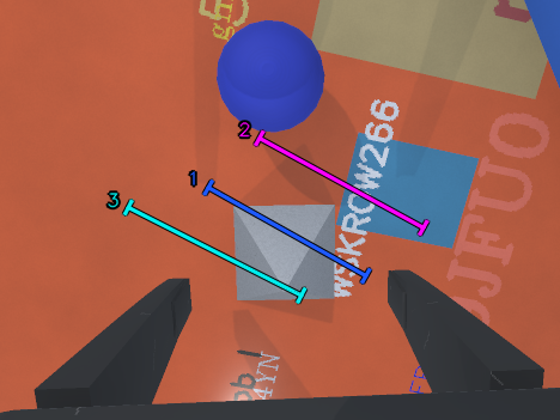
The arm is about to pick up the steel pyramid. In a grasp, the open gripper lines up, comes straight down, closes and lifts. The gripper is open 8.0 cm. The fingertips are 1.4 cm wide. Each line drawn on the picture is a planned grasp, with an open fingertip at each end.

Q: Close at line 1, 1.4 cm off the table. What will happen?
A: It slips out of the fingers as they lift.
